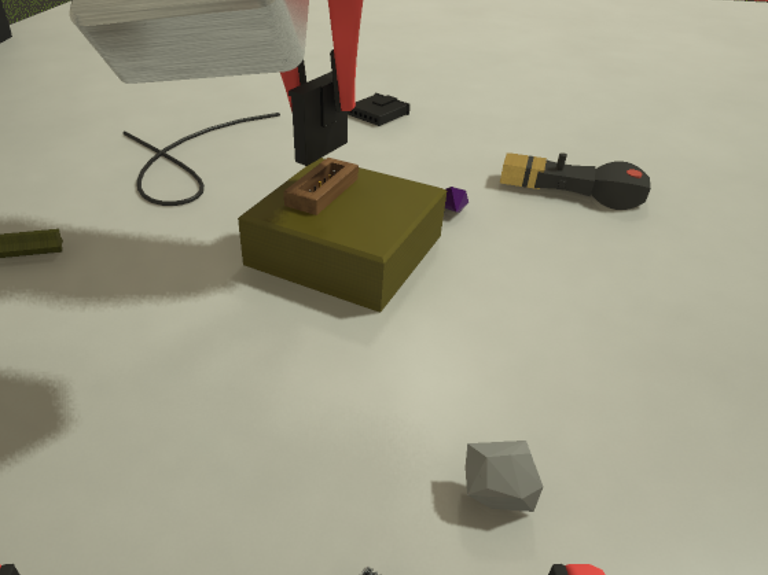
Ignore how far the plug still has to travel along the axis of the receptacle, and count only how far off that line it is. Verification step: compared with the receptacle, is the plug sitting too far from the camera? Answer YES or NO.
YES
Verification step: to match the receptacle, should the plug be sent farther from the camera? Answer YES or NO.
NO
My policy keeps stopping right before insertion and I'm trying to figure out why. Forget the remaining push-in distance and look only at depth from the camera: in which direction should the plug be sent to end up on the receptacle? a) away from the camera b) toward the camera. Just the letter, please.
b
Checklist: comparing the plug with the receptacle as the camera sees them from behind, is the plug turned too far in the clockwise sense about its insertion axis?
Yes
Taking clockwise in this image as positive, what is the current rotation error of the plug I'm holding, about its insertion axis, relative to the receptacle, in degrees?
+9°
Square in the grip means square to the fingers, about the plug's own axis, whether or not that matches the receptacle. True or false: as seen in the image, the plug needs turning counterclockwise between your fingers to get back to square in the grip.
True
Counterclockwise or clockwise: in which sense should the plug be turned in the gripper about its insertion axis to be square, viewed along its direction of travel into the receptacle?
Counterclockwise
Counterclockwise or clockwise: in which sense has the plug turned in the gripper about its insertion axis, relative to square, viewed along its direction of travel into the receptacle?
Clockwise
